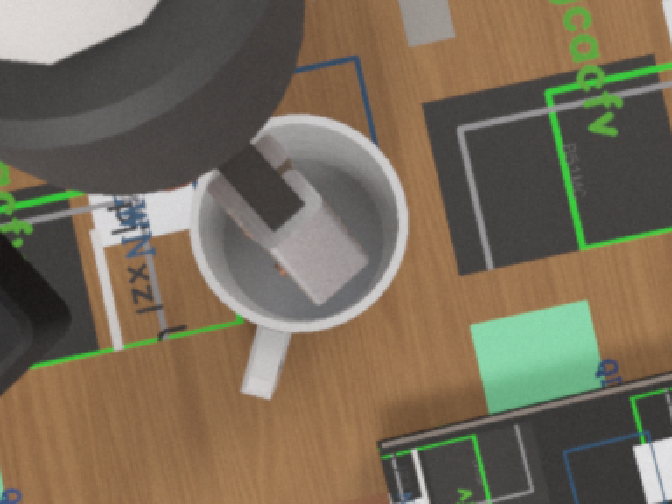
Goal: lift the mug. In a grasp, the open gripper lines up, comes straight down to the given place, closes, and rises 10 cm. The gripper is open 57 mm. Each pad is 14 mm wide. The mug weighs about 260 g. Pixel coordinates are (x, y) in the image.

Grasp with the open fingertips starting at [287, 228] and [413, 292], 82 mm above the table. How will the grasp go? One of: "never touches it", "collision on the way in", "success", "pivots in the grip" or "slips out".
success
